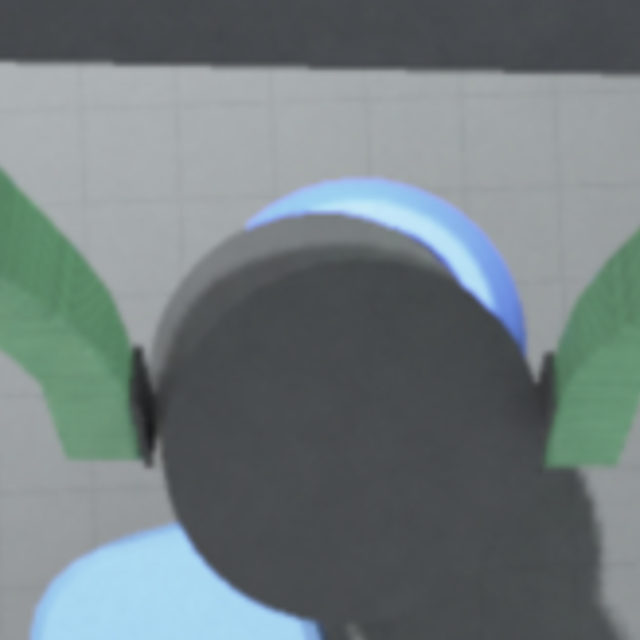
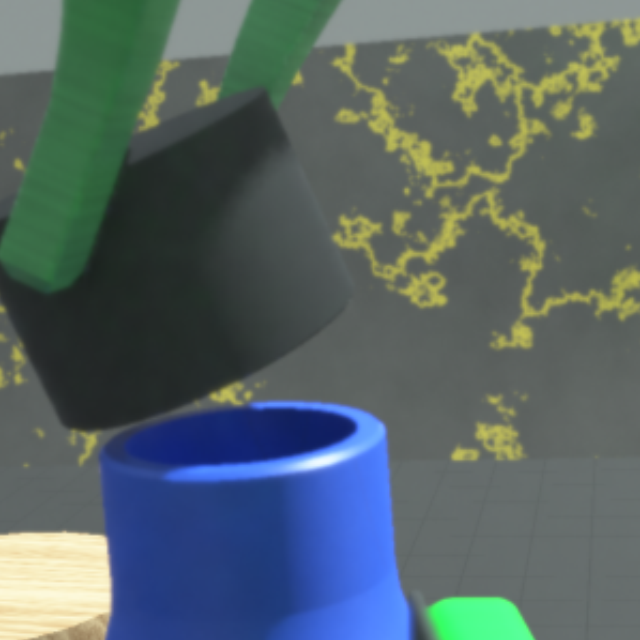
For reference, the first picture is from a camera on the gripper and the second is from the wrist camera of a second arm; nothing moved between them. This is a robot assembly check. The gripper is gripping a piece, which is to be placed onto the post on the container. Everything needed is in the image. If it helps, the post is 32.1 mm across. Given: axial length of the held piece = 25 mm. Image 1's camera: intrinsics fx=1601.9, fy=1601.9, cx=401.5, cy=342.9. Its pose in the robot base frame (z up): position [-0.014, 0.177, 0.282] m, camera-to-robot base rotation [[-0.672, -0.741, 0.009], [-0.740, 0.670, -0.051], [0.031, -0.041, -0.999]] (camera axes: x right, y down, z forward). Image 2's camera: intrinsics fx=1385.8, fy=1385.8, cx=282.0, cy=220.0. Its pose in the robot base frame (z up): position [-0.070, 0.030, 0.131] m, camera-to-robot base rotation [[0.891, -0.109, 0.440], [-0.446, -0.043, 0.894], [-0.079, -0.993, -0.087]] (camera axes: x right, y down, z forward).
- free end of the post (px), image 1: [363, 333]
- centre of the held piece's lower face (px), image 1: [317, 374]
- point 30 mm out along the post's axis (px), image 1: [365, 319]
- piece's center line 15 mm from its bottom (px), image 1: [339, 415]
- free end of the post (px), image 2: [241, 434]
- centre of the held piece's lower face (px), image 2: [208, 351]
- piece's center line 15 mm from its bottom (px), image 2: [153, 235]
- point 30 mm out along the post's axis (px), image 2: [219, 168]
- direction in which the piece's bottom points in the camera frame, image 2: [0.41, 0.90, 0.17]
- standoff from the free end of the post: 8.6 mm
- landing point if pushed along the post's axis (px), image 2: [214, 423]
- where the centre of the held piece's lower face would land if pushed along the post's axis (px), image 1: [318, 376]

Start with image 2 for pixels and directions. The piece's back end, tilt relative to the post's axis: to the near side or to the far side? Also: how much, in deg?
near side, 4.2°

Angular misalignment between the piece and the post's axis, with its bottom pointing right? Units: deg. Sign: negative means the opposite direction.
19.8

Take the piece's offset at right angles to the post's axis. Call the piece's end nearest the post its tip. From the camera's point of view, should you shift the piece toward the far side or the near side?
The near side

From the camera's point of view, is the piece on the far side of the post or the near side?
The far side

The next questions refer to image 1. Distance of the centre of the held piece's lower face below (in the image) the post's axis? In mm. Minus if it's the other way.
5.0
